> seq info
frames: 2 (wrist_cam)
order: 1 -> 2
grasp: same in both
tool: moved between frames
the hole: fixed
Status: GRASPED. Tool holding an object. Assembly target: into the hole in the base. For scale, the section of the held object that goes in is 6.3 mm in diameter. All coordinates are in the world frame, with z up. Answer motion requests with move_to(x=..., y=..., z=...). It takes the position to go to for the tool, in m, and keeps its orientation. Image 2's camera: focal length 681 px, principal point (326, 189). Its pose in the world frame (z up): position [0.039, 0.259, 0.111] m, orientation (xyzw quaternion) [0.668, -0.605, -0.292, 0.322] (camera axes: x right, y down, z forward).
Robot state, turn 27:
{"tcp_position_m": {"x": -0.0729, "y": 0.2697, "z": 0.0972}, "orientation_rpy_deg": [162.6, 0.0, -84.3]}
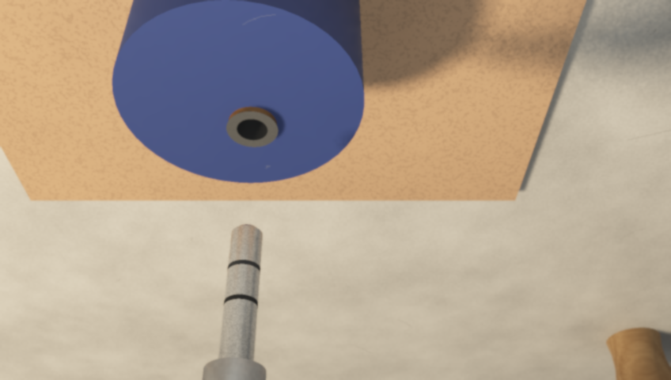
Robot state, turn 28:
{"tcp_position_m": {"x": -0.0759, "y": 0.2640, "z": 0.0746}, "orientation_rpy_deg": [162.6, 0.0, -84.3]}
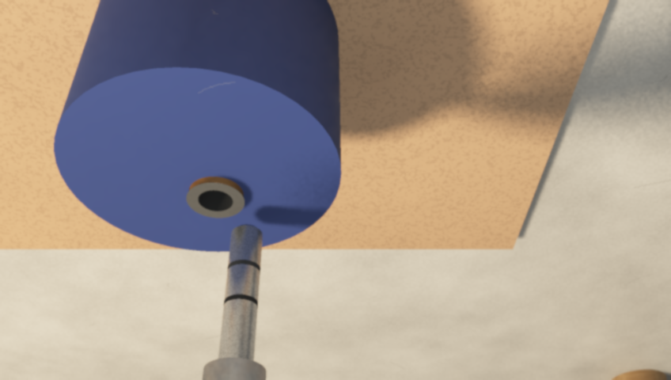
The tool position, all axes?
{"x": -0.0759, "y": 0.2640, "z": 0.0746}
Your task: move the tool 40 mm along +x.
move_to(x=-0.0359, y=0.2640, z=0.0746)
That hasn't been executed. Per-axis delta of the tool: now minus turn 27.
{"x": -0.0030, "y": -0.0057, "z": -0.0226}
